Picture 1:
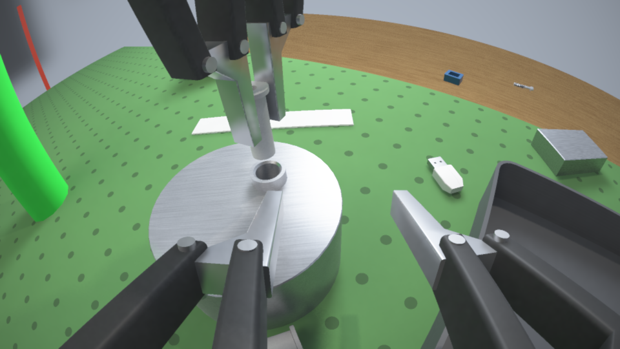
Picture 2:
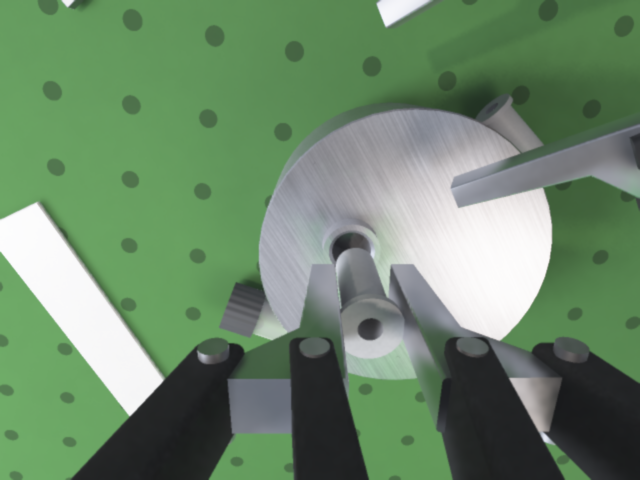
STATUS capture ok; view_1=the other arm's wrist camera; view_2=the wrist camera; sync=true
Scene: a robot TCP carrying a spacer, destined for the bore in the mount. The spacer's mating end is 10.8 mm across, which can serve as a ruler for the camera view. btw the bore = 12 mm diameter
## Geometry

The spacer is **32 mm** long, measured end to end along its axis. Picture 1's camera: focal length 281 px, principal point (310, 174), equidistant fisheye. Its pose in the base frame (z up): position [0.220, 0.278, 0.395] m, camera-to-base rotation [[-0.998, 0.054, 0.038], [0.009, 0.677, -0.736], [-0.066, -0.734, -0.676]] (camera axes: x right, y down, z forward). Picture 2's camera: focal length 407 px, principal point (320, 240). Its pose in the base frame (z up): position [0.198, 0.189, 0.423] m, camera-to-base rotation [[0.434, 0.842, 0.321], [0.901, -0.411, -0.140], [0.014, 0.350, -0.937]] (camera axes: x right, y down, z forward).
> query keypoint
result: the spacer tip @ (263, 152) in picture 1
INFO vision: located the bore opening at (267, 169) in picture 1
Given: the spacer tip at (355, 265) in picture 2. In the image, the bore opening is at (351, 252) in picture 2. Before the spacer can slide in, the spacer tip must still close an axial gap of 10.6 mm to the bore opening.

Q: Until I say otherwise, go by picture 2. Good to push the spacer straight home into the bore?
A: Yes. It's lined up and straight, so slide it straight in.
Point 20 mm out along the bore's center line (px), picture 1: (259, 135)
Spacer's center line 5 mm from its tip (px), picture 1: (261, 143)
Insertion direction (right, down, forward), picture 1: [0.07, 0.73, 0.68]
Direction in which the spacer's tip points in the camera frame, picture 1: [0.07, 0.73, 0.68]
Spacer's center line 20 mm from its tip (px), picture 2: (363, 300)
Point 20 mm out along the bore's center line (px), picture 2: (358, 281)
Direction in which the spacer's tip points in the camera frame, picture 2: [-0.02, -0.35, 0.93]
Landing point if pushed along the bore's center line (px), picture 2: (351, 251)
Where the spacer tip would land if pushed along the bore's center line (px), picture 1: (267, 170)
